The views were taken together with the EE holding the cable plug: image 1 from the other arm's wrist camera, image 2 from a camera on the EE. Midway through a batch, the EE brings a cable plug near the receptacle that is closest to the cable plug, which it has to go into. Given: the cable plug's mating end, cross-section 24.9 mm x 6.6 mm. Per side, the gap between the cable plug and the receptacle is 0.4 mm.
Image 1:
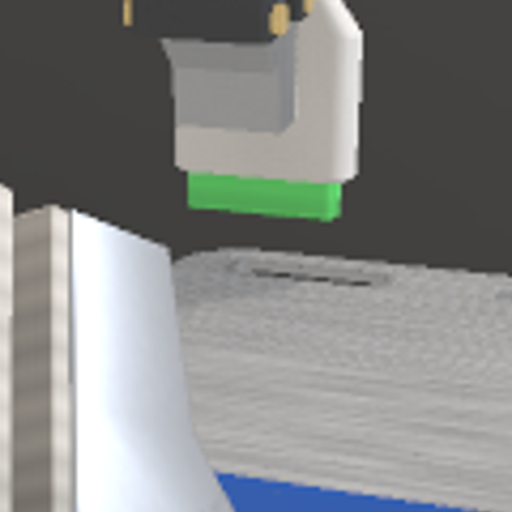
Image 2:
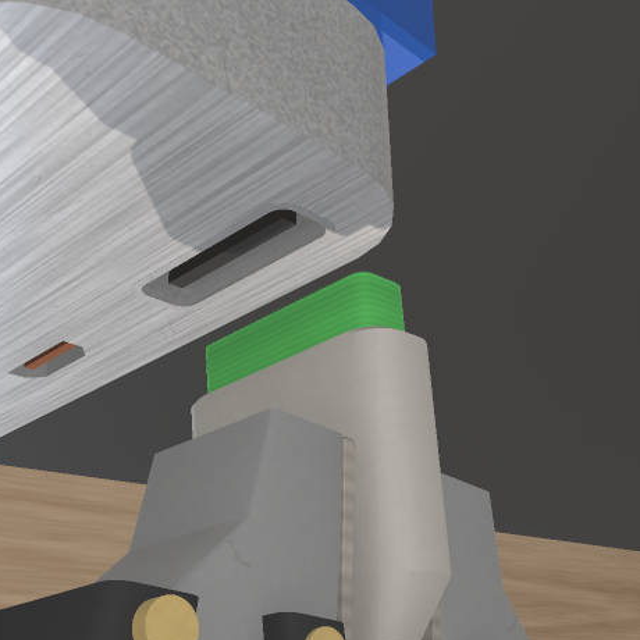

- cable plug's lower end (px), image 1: (262, 210)
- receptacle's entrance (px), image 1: (309, 273)
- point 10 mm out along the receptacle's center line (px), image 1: (311, 214)
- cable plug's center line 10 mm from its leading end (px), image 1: (265, 151)
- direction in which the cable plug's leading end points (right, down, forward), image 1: [-0.01, 0.97, 0.23]
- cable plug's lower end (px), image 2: (298, 318)
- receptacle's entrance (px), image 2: (229, 261)
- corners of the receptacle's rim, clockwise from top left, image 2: (134, 290), (282, 204), (333, 230), (185, 309)
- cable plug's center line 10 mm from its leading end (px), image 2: (304, 407)
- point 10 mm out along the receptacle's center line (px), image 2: (230, 343)
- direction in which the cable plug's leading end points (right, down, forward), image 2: [-0.09, -0.96, 0.25]
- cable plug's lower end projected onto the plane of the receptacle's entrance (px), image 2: (295, 238)
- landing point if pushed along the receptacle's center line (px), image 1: (261, 264)

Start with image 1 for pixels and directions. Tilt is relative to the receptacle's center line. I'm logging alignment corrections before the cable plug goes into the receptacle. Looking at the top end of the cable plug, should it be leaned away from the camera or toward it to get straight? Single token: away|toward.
toward

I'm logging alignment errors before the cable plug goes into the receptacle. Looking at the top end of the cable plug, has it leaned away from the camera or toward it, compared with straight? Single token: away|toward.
away

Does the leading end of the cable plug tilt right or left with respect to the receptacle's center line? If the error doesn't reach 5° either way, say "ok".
ok

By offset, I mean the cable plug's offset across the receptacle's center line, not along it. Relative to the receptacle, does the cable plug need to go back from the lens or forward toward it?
Forward toward the lens, 4 mm.

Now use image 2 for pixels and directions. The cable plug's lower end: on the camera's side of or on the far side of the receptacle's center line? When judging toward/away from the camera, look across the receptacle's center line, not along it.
camera's side

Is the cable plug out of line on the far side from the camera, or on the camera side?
On the camera side, 5 mm.
